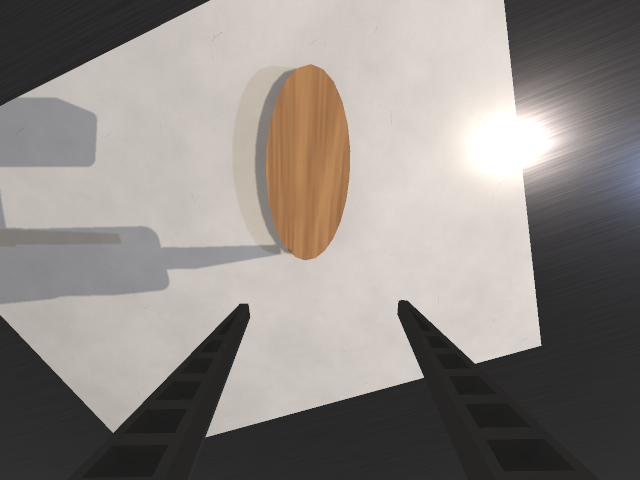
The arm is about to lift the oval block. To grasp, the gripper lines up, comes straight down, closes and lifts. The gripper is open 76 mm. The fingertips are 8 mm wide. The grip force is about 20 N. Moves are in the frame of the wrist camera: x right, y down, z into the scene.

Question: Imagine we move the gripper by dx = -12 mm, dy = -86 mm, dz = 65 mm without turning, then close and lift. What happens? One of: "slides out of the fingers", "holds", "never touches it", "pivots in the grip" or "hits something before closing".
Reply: holds

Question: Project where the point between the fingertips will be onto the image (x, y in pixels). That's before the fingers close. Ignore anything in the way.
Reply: (306, 173)

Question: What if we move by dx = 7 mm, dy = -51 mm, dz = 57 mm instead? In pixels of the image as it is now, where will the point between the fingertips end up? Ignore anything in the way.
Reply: (331, 217)

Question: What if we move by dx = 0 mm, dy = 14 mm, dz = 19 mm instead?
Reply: (323, 324)

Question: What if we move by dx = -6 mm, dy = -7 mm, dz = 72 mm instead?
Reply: (315, 275)

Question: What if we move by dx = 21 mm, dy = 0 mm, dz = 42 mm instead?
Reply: (354, 292)
